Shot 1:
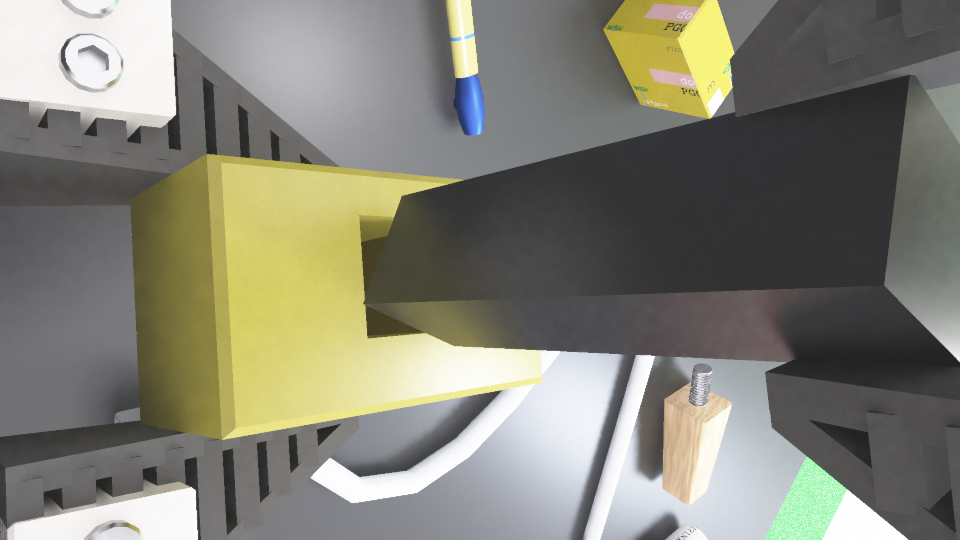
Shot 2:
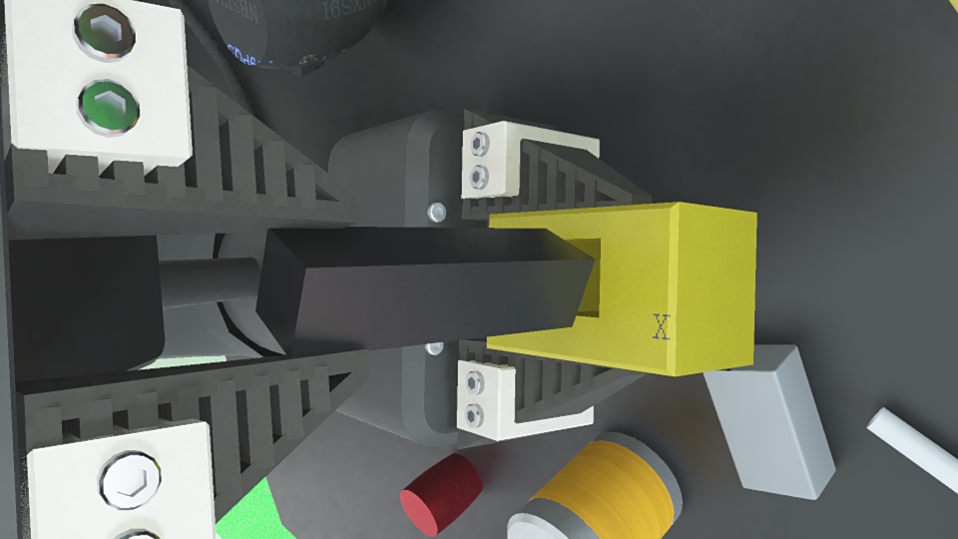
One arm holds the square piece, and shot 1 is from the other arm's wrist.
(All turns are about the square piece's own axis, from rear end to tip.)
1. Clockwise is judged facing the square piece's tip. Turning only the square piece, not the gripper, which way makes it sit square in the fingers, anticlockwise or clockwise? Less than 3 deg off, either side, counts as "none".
Clockwise
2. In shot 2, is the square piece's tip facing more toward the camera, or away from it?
Away
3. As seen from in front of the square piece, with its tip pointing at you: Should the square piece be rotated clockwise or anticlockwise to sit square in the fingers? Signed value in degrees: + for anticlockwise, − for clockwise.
-31
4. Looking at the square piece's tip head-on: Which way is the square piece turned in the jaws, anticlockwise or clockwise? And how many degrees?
Anticlockwise, 31 deg
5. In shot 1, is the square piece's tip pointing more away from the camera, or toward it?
Away
